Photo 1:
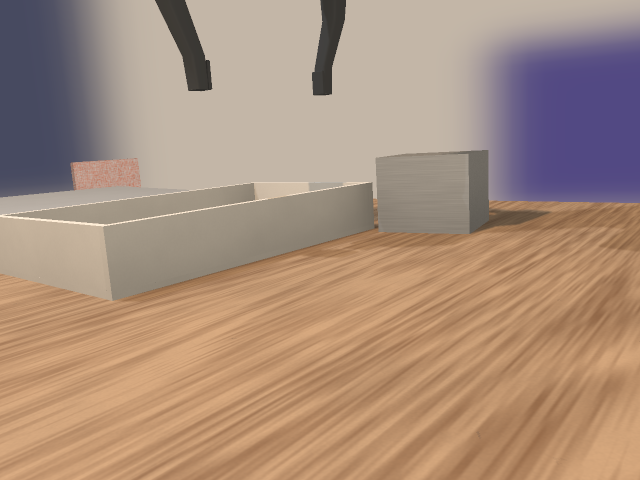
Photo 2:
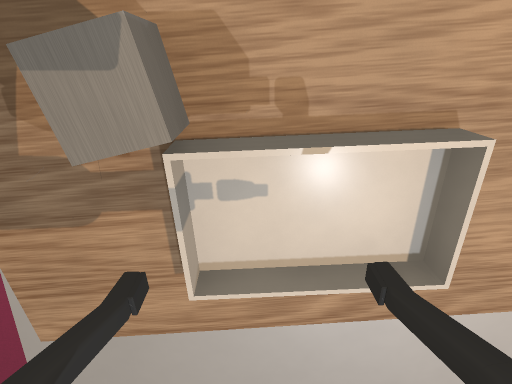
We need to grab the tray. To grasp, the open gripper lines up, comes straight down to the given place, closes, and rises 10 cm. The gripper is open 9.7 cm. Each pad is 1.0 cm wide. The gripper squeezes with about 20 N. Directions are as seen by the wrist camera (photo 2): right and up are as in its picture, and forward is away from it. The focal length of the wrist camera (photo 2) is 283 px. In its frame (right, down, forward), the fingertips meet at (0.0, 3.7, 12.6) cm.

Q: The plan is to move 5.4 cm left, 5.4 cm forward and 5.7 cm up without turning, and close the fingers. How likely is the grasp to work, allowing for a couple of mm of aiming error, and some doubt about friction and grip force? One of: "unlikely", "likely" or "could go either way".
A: could go either way
